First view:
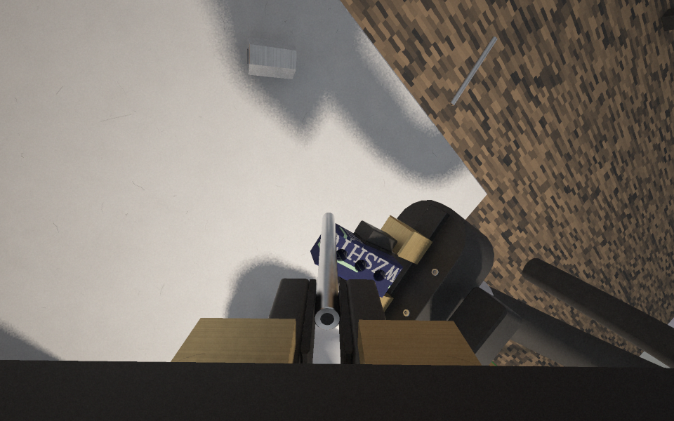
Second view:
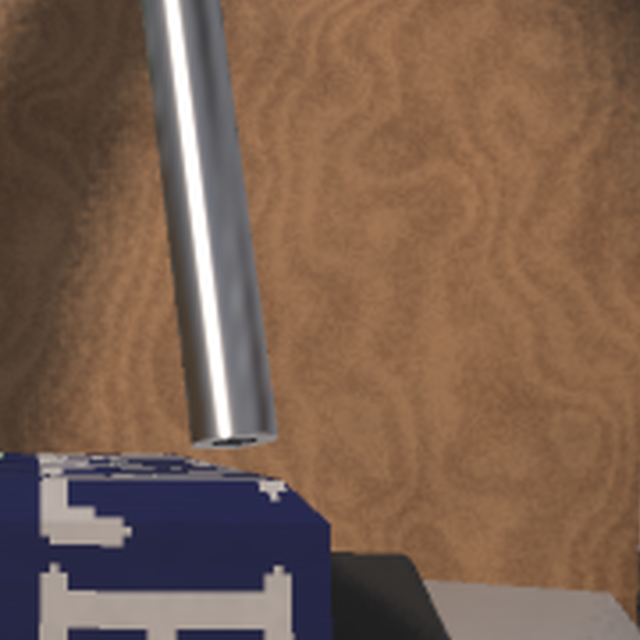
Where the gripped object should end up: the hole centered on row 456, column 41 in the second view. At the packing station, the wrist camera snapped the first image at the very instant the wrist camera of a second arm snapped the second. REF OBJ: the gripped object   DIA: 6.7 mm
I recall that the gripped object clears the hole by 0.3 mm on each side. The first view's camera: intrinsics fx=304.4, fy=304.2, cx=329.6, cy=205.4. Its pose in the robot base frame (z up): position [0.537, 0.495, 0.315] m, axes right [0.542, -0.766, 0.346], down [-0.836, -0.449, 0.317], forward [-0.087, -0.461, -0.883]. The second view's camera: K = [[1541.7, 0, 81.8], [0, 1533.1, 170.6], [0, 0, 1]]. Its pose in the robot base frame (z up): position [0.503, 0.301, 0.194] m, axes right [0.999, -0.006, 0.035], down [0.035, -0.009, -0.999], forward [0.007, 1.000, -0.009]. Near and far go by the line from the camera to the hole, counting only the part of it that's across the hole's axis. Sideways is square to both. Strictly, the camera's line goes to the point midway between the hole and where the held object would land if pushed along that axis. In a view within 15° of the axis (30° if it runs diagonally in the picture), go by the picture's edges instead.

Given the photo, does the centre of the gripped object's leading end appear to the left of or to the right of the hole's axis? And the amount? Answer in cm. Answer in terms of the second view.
Right, 1.3 cm
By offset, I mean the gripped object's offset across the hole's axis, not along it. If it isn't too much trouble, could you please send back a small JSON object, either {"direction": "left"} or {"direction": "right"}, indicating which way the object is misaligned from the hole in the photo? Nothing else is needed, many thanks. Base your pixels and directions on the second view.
{"direction": "right"}
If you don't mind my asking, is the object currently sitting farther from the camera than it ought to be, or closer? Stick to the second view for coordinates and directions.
farther
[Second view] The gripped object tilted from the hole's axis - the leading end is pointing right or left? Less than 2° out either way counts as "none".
Right
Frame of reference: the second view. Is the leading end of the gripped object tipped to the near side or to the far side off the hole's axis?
Near side
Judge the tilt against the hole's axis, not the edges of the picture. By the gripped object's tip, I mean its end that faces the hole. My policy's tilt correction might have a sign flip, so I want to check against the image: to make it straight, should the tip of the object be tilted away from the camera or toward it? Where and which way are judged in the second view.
The tip should be tilted away from the camera.
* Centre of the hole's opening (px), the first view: [341, 255]
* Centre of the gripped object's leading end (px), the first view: [328, 218]
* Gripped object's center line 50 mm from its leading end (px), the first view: [328, 256]
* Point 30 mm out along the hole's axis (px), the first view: [356, 281]
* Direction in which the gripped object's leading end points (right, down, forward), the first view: [0.00, -0.25, 0.97]
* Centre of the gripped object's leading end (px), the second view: [234, 441]
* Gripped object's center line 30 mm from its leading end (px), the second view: [190, 80]
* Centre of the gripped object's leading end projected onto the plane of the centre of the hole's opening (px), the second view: [235, 452]
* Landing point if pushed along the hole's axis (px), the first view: [328, 217]
